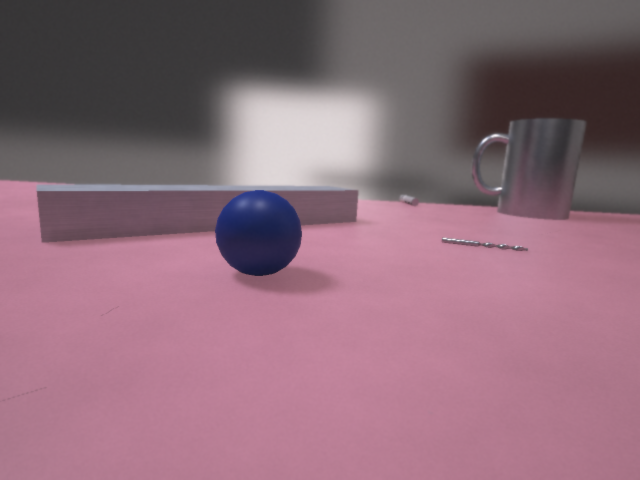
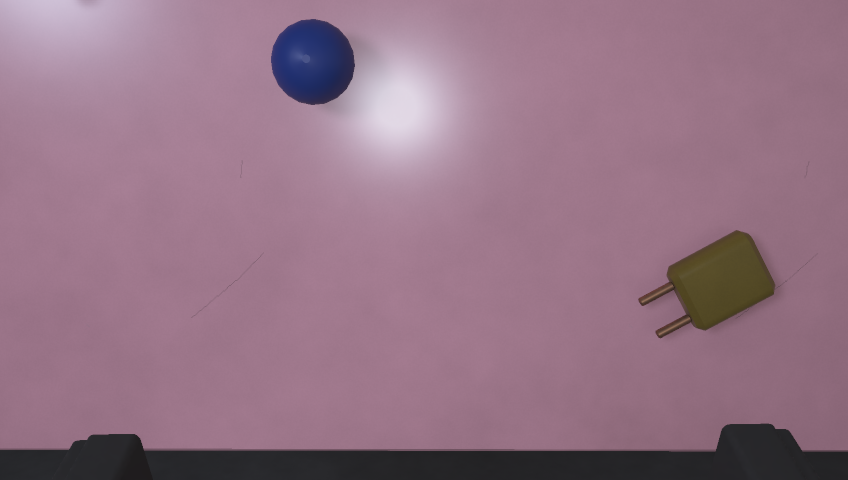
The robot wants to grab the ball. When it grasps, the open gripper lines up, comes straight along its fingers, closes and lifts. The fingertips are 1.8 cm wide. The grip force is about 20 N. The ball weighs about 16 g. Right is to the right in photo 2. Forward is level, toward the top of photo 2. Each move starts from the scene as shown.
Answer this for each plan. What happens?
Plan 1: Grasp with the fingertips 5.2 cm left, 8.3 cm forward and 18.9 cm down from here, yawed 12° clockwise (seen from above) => It's held firmly, and lifts cleanly.
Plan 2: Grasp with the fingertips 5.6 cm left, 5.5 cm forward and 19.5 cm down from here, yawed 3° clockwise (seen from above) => The fingers miss it, and close on air.
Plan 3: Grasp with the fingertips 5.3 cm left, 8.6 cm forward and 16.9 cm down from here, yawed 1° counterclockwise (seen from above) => The fingers miss it, and close on air.
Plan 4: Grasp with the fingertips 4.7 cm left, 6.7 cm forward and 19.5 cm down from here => A finger catches its edge, and pushes it aside.
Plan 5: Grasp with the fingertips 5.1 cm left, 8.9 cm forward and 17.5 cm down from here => It slips out of the fingers as they lift.
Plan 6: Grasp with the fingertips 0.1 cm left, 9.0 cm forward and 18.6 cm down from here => A finger hits the ball on the way in.
